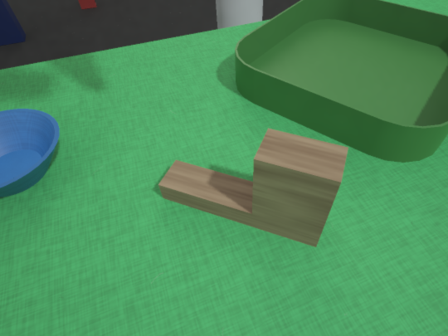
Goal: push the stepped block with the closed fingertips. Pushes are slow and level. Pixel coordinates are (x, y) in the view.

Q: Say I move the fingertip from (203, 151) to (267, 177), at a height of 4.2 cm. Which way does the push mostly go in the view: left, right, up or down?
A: right

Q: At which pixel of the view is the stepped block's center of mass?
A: (269, 192)

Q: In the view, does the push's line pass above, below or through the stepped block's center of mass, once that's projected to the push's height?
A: Through it

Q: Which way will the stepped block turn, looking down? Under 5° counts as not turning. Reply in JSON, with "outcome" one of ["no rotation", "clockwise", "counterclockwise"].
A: {"outcome": "no rotation"}
